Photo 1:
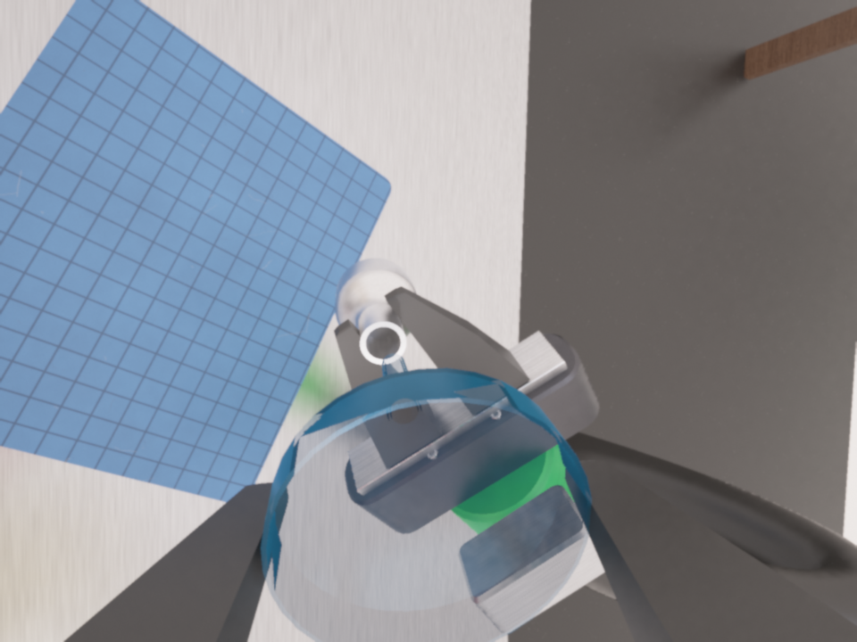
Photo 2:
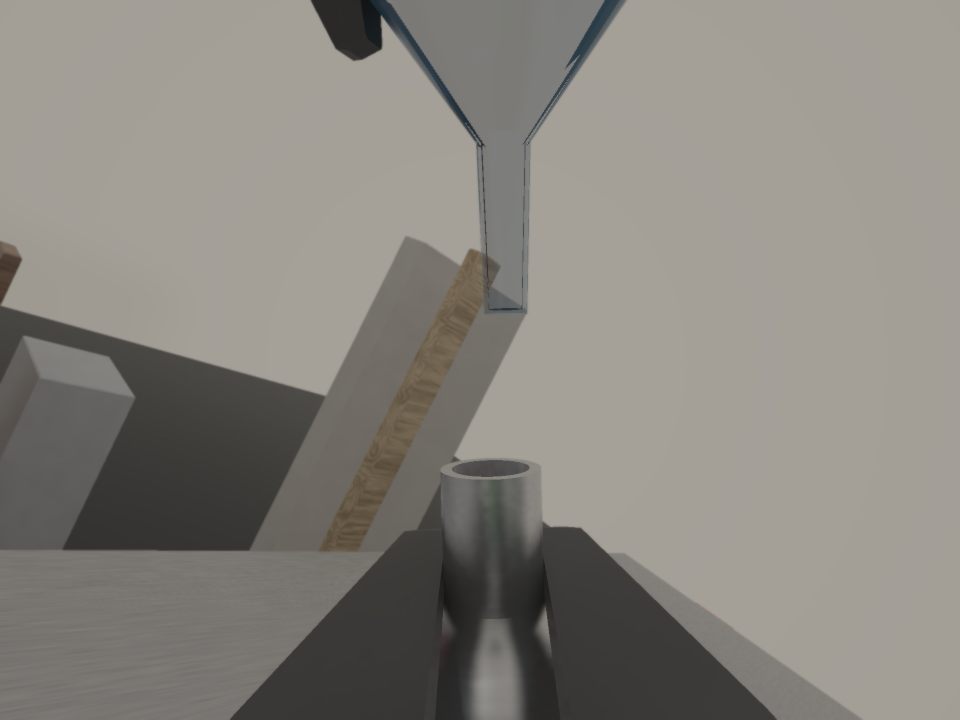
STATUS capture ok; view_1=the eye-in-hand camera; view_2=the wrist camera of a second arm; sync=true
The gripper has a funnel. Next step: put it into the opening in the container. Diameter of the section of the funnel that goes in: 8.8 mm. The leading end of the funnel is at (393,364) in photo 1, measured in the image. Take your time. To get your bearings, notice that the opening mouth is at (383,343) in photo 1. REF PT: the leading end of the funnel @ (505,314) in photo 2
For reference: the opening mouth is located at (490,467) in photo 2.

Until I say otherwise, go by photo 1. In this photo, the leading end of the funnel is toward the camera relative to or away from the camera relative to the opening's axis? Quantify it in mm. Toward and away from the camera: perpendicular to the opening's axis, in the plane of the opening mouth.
Toward, 3.1 mm

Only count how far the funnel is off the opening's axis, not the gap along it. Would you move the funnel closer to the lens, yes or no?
No

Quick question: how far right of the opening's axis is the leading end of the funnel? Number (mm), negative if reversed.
2.0

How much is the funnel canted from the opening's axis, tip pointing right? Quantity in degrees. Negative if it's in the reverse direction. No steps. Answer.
-1

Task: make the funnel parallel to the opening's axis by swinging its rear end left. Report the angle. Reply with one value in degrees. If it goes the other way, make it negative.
1

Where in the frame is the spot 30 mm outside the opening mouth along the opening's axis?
(389,382)

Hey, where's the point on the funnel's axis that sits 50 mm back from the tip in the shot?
(417,467)

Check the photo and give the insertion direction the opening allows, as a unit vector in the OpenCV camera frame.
[-0.14, -0.35, 0.93]

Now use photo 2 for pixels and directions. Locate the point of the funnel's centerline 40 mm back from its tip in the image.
(502,64)

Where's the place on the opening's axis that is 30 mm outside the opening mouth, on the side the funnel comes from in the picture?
(485,279)

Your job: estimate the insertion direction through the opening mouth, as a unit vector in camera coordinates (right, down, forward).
[0.03, 1.00, 0.02]

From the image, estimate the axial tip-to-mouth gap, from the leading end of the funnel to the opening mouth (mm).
24.5 mm

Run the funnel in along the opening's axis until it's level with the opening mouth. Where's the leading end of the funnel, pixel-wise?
(509,464)

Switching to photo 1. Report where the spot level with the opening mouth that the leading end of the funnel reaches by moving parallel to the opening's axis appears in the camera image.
(387,334)

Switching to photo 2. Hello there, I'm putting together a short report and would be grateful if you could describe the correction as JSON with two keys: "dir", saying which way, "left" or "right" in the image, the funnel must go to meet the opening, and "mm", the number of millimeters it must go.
{"dir": "left", "mm": 3.1}

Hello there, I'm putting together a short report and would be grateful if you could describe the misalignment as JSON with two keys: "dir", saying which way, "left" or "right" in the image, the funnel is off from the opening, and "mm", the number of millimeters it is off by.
{"dir": "right", "mm": 3.1}

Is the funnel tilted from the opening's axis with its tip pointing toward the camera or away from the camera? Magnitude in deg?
0°
